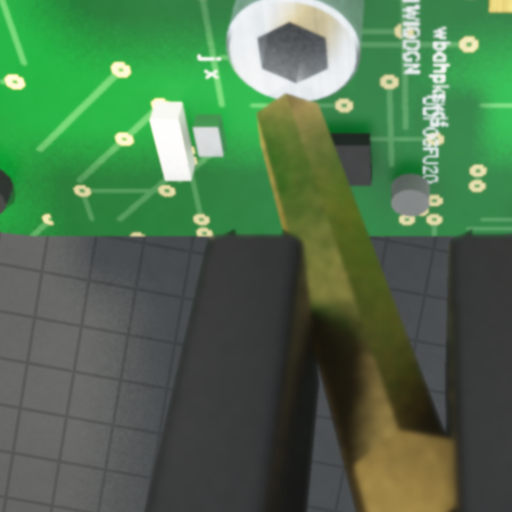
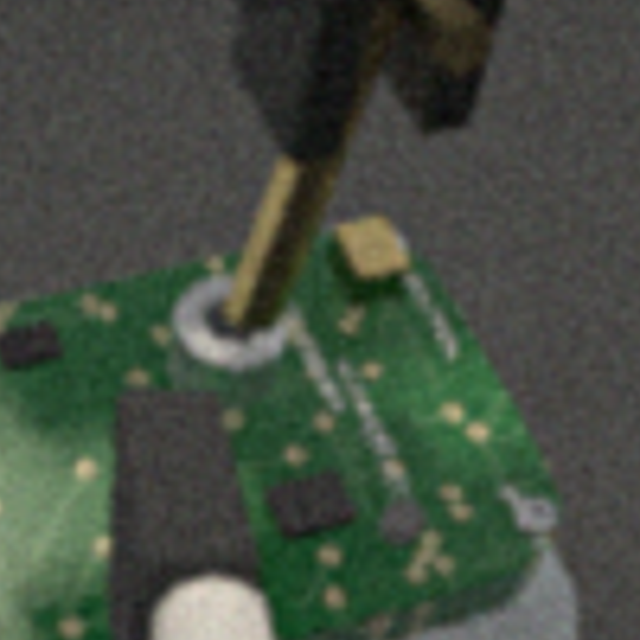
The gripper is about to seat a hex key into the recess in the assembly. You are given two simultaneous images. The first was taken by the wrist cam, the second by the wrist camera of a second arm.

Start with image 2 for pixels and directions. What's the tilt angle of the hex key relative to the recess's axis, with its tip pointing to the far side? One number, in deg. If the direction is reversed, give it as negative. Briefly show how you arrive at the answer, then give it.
Tip at [250, 319]
20 mm back along its center line: [308, 172]
If it were straight, that would be at [280, 203]
The difference has a component of 43.9 px to the far side
At about 6.95 px/mm, that's 43.9 / 6.95 = 6.3 mm
Its rear end leans asin(6.3 / 20) = 18° that way, so its tip points to the near side
Answer: -18
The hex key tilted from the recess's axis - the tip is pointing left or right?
Left
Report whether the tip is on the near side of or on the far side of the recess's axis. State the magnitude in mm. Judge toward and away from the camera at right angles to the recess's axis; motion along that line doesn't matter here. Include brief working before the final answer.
Image 2: tip at [250, 319], recess at [232, 319]
Image 1: tip at [288, 121], recess at [293, 53]
Let g be the gap along the axis, d the offset away from image 2's camera, and s the offset to the right in image 2
s ≈ 2.0 mm
In image 2 it looks 0.6 mm out along the axis: 0.63 g + 0.78 d - 0.01 s = 0.6
In image 1 it looks 6.4 mm out along the axis: 0.62 g - 0.73 d + 0.29 s = 6.4
Solving: g = 5.3 mm, d = -3.5 mm
Answer: Near side, 3.5 mm
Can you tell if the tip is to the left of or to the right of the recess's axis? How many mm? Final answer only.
Right, 2.0 mm
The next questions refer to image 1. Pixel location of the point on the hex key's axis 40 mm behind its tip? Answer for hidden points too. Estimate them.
[390, 439]
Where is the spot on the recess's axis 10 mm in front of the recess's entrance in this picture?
[281, 123]
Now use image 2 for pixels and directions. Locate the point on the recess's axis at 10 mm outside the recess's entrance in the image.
[245, 265]
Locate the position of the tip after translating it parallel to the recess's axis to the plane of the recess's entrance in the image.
[243, 347]
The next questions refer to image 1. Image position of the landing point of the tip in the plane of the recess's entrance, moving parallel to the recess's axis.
[293, 86]
